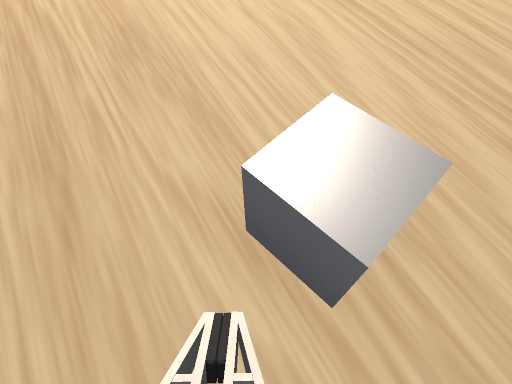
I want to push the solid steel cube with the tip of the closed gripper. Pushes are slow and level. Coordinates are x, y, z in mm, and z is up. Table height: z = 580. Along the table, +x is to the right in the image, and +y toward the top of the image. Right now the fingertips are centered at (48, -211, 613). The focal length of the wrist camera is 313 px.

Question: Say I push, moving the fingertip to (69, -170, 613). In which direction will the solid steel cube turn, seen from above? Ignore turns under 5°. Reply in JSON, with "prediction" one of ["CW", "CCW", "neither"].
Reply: {"prediction": "CW"}

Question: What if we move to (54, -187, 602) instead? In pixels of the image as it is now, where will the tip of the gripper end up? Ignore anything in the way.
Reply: (248, 259)
